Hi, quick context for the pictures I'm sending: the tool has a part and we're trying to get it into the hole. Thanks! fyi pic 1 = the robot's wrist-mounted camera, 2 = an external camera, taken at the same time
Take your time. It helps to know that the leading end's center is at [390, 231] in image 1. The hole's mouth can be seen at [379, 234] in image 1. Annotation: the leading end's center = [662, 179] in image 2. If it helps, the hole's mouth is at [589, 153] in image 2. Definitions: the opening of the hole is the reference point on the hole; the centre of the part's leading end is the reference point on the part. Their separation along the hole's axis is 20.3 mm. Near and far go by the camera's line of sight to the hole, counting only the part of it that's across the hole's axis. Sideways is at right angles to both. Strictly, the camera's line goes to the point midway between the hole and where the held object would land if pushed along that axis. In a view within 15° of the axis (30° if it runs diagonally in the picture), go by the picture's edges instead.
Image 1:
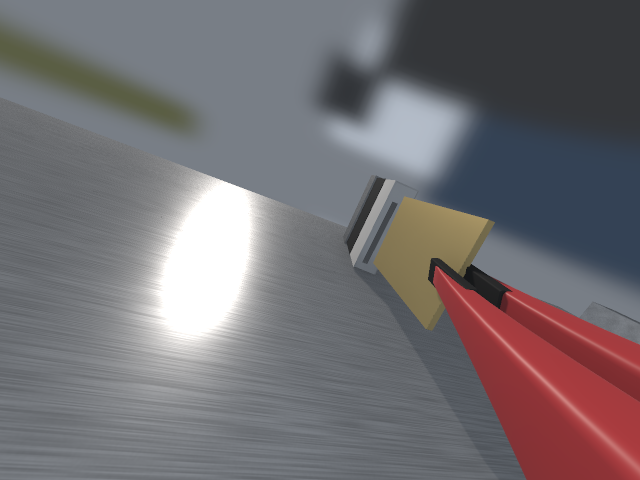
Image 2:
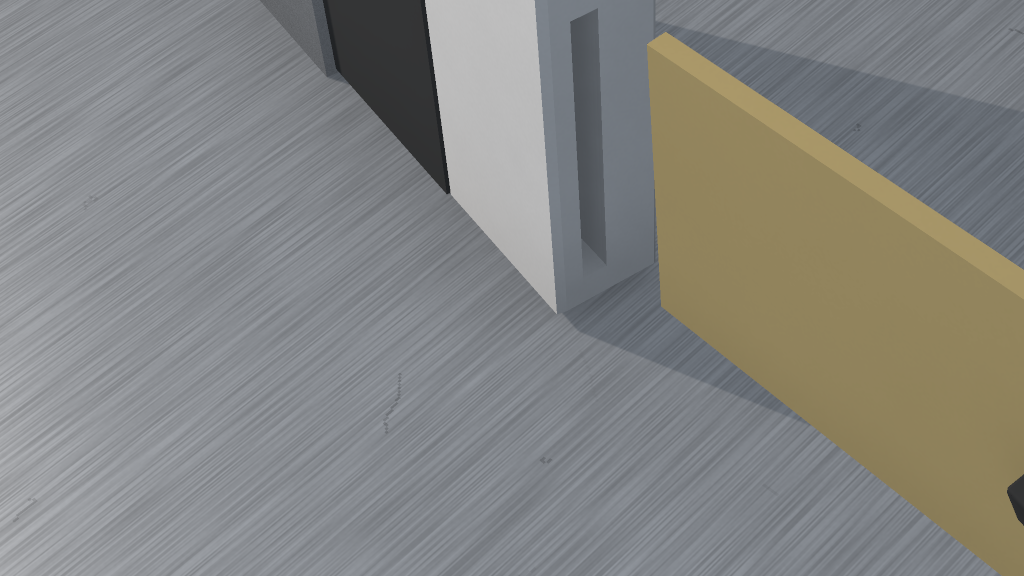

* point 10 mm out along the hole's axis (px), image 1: [381, 236]
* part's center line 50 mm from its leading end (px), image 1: [415, 249]
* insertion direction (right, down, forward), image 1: [0.04, -0.27, 0.96]
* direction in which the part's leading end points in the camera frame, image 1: [-0.09, -0.29, 0.95]
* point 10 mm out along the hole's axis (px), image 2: [620, 185]
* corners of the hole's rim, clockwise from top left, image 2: [570, 21], [597, 8], [606, 265], [583, 278]
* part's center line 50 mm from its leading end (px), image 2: [875, 335]
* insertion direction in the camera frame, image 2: [-0.54, -0.62, 0.56]
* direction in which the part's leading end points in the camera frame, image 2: [-0.65, -0.54, 0.54]
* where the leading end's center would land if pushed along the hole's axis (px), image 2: [597, 115]
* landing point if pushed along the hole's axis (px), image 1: [385, 226]
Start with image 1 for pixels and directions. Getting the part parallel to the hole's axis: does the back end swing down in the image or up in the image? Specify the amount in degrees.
up, 1°
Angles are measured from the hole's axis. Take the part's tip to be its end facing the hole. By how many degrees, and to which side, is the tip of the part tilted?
7° to the left
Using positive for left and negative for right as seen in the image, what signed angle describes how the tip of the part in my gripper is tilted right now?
7°
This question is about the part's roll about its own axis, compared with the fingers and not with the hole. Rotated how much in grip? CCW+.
-20°
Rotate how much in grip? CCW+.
+20°
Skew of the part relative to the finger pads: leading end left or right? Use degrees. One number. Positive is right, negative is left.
-9
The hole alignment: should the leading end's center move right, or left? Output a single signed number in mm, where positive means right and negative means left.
-5.3
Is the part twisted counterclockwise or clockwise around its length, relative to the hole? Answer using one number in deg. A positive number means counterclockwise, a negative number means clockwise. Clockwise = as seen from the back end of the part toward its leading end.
1
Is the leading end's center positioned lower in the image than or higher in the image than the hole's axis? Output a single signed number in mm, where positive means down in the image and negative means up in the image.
-7.6
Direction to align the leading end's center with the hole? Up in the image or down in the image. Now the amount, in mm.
down, 7.6 mm
